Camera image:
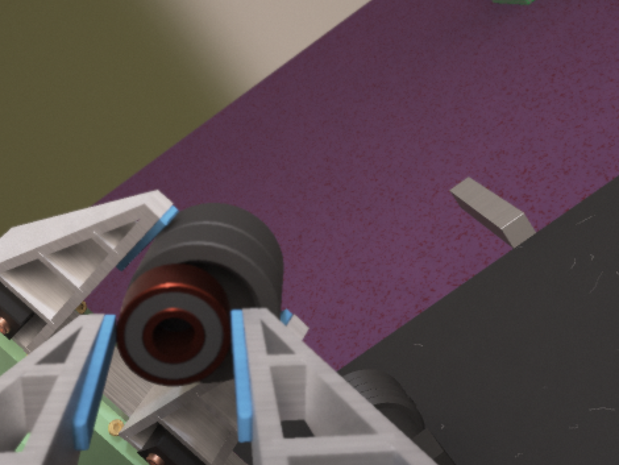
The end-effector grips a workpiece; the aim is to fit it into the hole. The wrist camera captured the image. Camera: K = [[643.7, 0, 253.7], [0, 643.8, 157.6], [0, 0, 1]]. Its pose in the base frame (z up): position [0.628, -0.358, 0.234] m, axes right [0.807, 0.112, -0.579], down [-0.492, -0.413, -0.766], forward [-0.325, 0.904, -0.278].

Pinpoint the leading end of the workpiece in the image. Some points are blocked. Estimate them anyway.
(176, 313)

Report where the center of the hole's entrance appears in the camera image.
(201, 315)

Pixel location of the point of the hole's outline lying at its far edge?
(185, 360)

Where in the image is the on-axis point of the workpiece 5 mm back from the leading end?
(174, 326)

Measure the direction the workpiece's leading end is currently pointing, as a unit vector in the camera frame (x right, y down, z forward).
[-0.07, -0.26, 0.96]

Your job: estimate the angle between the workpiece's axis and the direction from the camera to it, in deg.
29 degrees

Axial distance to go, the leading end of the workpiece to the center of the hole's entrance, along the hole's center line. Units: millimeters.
1.6 mm

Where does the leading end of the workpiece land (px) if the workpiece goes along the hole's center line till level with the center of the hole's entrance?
(177, 309)

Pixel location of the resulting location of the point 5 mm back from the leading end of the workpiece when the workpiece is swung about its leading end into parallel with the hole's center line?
(171, 326)

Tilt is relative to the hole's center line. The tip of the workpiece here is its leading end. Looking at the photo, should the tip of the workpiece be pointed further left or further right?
It should be pointed further right.

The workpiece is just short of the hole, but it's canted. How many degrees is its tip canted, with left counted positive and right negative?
+8°

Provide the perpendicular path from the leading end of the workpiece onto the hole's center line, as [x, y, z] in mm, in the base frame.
[3.1, 0.0, -3.7]

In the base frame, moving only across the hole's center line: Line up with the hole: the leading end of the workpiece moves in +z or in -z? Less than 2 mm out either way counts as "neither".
-z

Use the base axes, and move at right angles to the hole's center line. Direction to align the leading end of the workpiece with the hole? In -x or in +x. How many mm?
+x, 3.1 mm

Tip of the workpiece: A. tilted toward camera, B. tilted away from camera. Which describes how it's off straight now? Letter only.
B

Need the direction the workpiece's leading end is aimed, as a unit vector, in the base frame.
[-0.24, 0.97, -0.03]

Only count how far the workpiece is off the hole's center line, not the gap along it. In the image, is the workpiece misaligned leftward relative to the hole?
Yes

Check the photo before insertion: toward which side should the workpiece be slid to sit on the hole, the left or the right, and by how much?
The right, 4.8 mm
